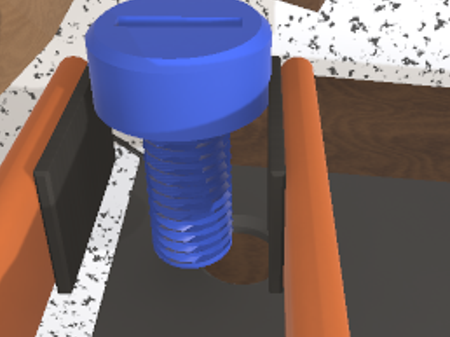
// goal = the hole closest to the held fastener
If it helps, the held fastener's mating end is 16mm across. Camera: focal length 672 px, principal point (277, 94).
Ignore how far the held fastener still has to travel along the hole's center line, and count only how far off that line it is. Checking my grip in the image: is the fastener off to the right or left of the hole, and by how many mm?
Left, 9.7 mm

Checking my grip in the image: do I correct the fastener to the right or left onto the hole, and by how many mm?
Right, 9.7 mm

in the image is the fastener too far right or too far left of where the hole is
too far left

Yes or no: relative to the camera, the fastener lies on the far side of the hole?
No

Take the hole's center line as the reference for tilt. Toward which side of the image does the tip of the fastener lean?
Right

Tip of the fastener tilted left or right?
Right
